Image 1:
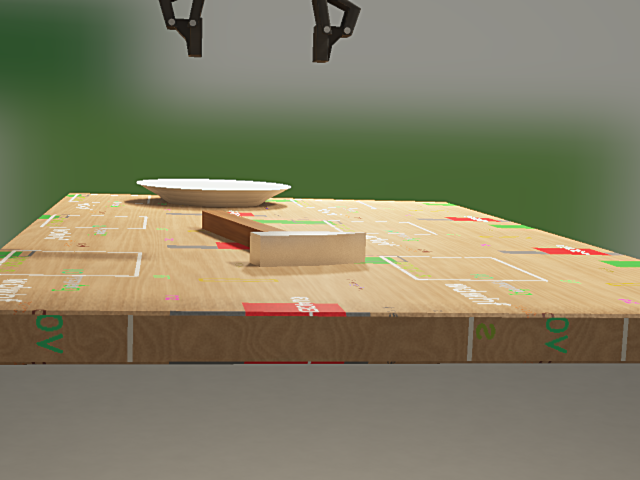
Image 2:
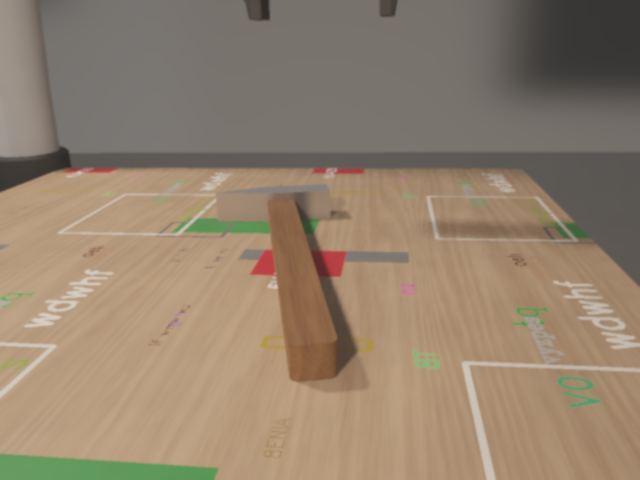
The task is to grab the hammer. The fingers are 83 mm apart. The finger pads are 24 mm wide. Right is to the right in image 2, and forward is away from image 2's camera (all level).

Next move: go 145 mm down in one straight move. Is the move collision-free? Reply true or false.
false
